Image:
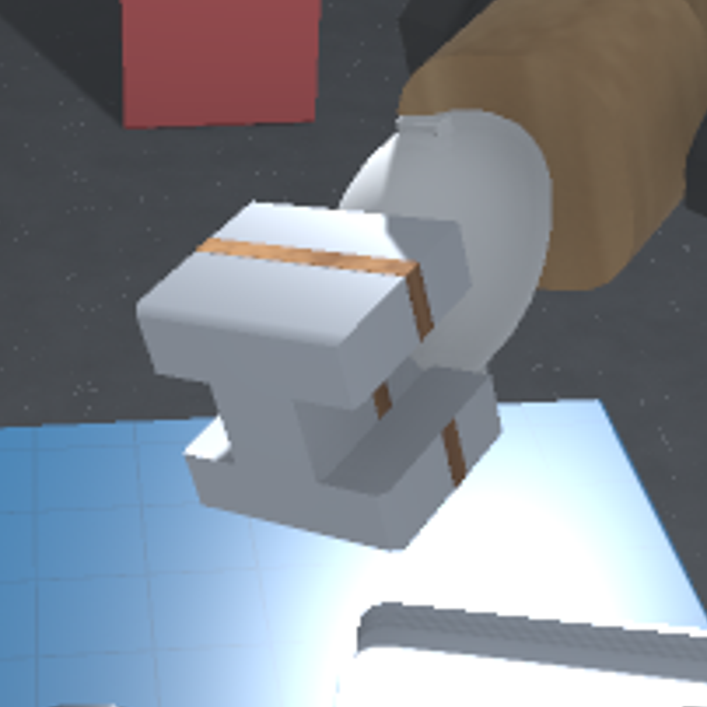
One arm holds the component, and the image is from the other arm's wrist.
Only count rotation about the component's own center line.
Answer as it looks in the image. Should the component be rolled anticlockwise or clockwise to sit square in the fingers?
clockwise
